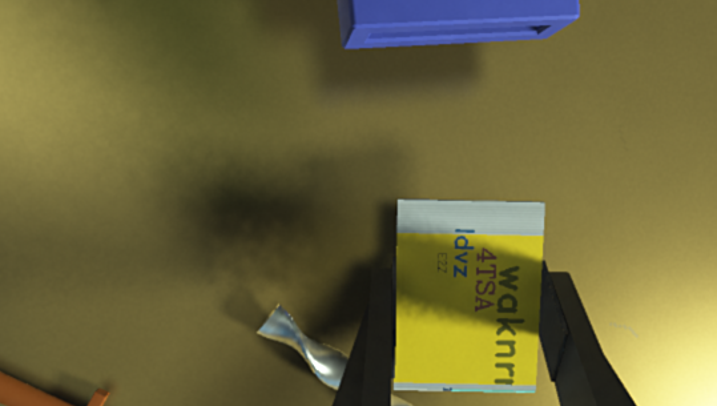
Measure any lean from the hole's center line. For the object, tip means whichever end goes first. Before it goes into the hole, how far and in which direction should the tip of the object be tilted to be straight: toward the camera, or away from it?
3° toward the camera
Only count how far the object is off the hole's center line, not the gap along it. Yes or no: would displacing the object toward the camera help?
Yes
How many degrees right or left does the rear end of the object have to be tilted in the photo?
6° right.
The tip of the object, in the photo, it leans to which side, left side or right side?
right
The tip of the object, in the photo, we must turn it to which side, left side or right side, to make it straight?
left
